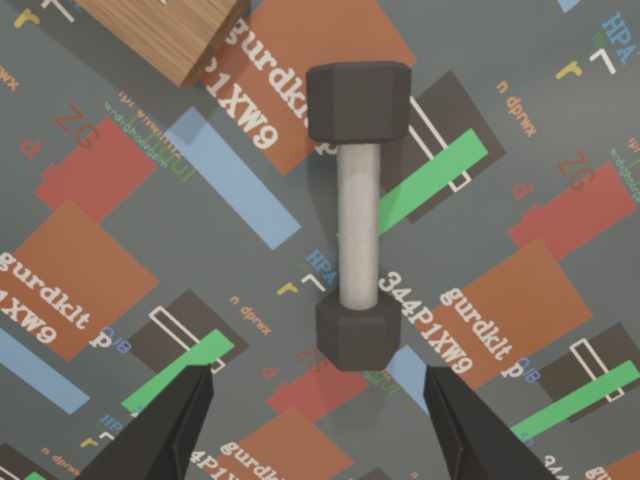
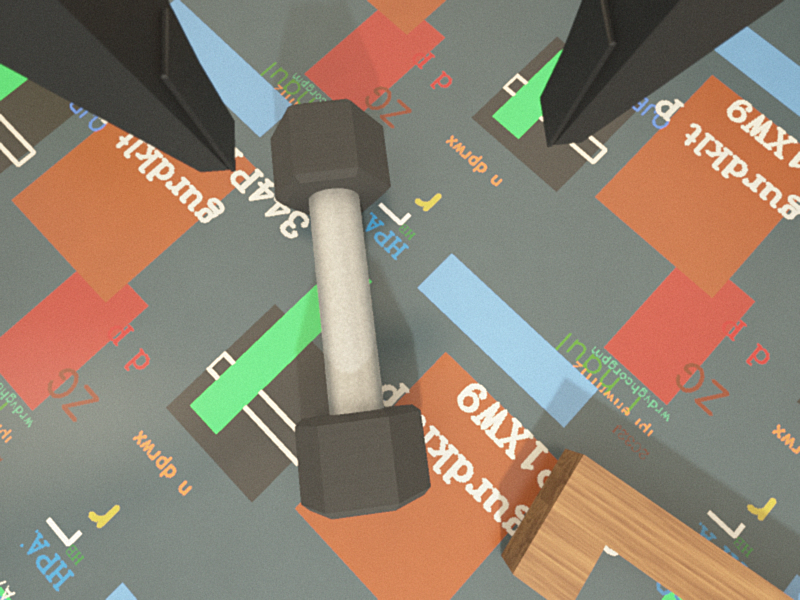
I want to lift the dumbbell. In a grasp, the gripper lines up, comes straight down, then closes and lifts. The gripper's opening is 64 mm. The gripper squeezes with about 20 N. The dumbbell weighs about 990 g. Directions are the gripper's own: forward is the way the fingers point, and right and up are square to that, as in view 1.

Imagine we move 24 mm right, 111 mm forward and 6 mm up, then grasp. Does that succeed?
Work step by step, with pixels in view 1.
Open fingertips: [305, 238] and [418, 239]
Their height above the table: 39 mm
Way in: clear.
Between the pads: nothing. They close 3 mm short of it.
Answer: No.

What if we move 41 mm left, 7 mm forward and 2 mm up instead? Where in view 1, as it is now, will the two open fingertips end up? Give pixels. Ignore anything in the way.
[88, 357] and [291, 359]

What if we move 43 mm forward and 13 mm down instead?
[241, 335] and [395, 336]

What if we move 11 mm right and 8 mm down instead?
[249, 399] and [456, 400]

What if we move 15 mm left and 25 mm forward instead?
[190, 332] and [367, 333]
